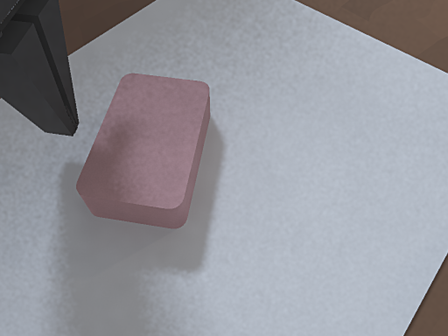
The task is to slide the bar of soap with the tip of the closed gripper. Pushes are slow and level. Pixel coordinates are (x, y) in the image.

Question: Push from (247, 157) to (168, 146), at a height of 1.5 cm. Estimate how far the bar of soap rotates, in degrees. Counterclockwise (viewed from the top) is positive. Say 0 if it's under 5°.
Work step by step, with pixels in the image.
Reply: In the image, it goes mostly left.
The center of mass is at (151, 145).
The push's line passes through the center of mass.
Pushing left, through the center of mass, slides it with almost no turn.
Answer: 0
